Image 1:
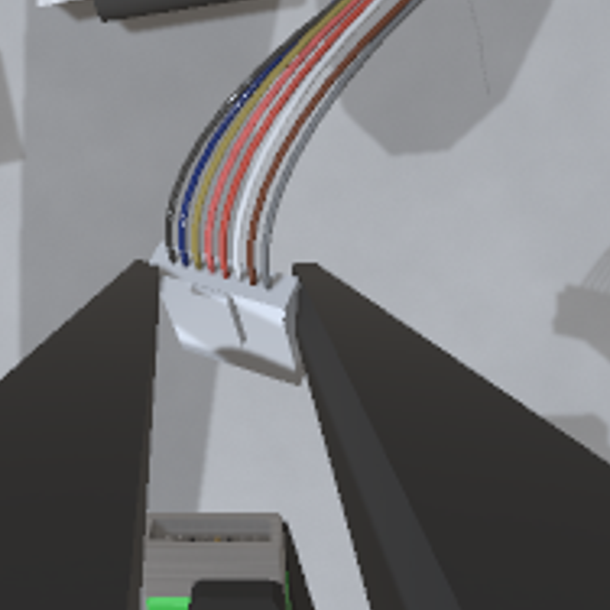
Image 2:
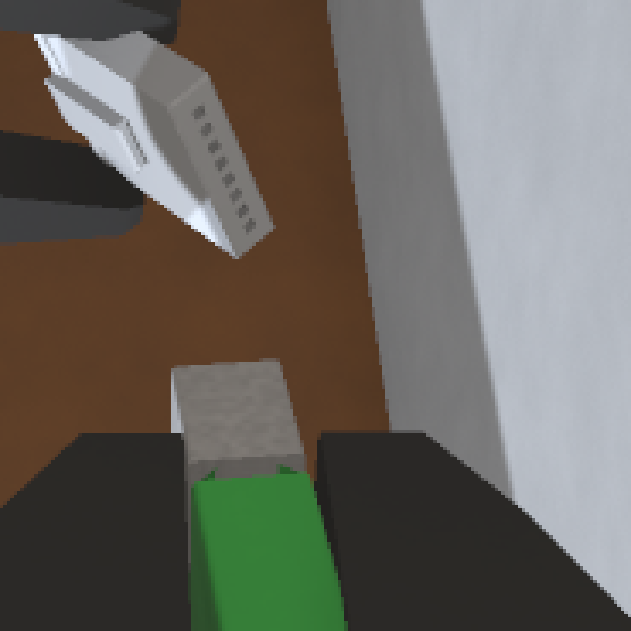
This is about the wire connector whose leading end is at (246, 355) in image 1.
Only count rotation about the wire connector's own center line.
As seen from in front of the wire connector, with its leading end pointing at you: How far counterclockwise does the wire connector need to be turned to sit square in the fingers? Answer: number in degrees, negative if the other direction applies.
-25.2
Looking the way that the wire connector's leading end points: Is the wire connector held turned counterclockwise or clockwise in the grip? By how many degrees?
clockwise, 25.2°
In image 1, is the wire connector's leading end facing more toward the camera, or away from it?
away
